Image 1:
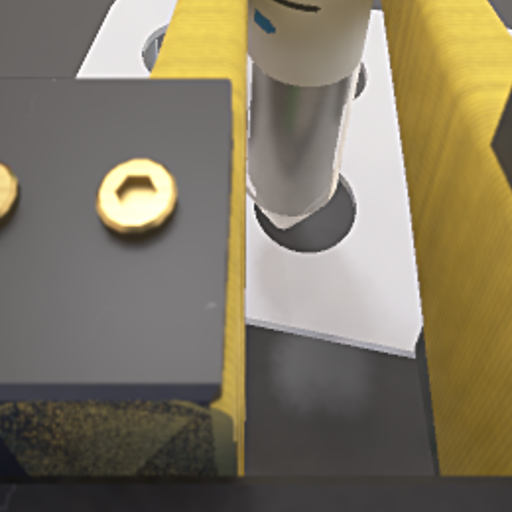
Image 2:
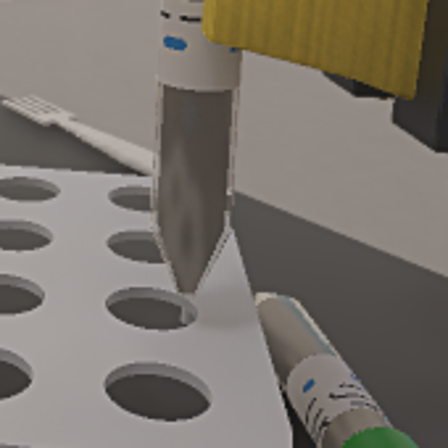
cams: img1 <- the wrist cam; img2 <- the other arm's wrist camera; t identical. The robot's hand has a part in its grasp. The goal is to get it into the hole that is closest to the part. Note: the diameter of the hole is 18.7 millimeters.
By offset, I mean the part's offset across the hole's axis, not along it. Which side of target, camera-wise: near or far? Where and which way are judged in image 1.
Near.
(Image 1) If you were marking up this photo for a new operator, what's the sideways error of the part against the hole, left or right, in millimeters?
Left, 4 mm
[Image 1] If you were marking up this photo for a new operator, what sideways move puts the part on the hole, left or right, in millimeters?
Right, 4 mm
